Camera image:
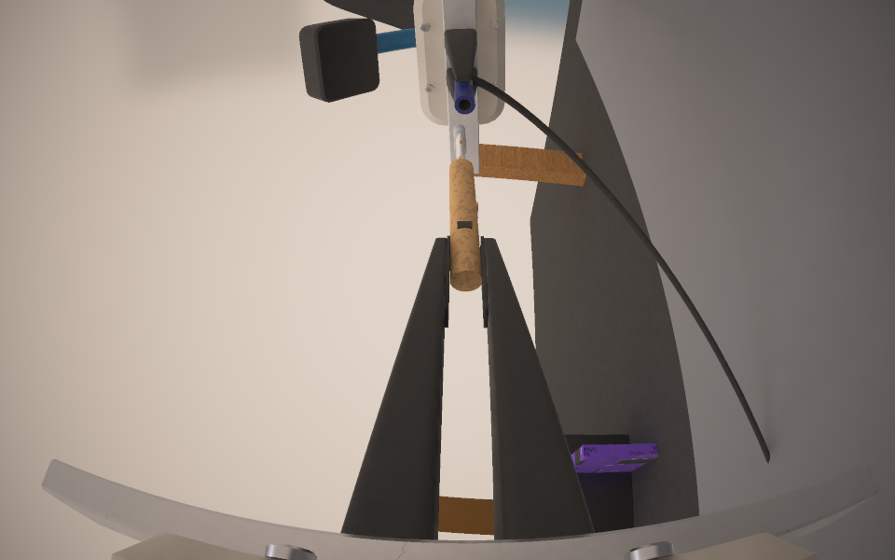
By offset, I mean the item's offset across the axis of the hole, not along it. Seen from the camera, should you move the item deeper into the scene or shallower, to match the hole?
Shallower
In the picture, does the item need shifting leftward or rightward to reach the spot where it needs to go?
It needs shifting rightward.
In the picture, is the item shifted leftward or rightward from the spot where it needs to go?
It's shifted leftward.
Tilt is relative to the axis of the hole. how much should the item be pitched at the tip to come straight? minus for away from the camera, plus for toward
-3.8°
